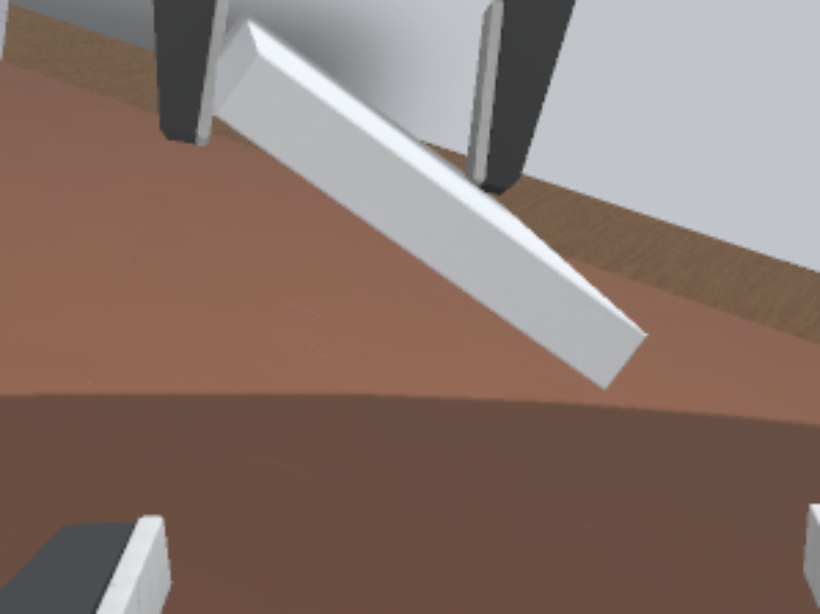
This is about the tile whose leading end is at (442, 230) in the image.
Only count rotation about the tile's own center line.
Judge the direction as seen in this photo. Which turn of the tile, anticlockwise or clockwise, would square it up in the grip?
Anticlockwise
